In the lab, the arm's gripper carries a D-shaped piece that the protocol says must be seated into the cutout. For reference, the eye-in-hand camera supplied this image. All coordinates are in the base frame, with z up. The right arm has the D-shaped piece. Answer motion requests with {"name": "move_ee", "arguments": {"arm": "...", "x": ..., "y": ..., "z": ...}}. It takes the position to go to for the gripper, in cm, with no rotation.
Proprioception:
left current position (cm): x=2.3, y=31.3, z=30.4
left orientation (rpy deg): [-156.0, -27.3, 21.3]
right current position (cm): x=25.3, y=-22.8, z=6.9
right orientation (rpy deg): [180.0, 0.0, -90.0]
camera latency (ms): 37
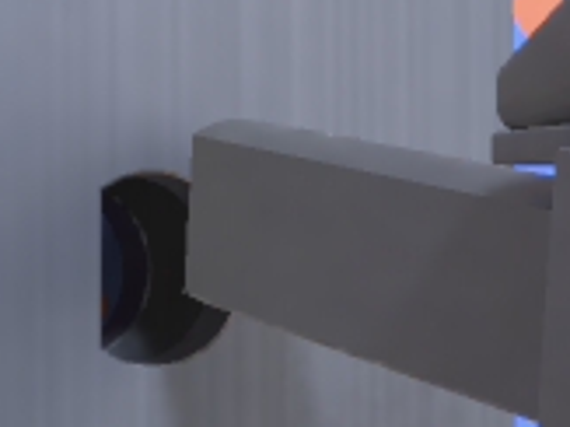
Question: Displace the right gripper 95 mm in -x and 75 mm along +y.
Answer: {"name": "move_ee", "arguments": {"arm": "right", "x": 15.8, "y": -15.3, "z": 6.9}}
